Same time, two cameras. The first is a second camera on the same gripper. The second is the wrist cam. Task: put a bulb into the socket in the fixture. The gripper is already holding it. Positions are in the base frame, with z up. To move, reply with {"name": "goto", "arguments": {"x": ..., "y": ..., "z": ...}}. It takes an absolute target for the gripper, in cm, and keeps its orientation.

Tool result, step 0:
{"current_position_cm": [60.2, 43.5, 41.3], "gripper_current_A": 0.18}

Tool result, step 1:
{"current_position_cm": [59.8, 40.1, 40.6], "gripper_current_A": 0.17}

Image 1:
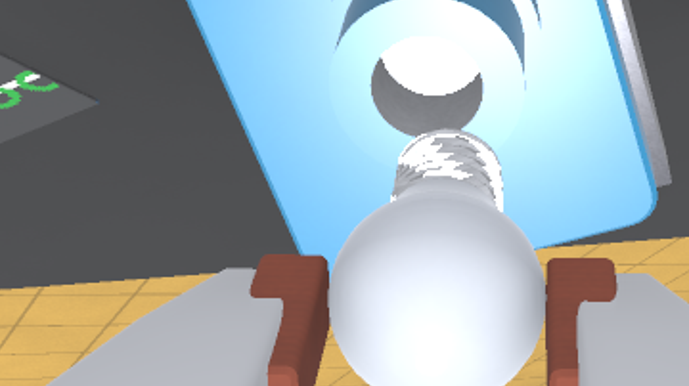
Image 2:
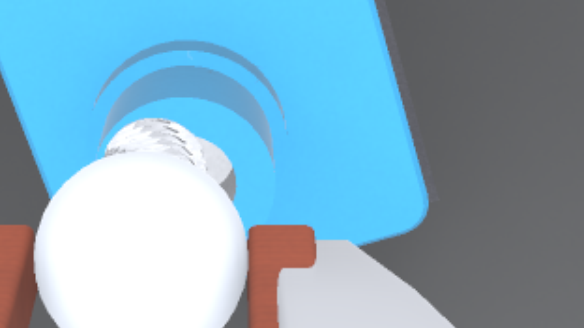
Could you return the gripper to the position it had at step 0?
{"name": "goto", "arguments": {"x": 60.2, "y": 43.5, "z": 41.3}}
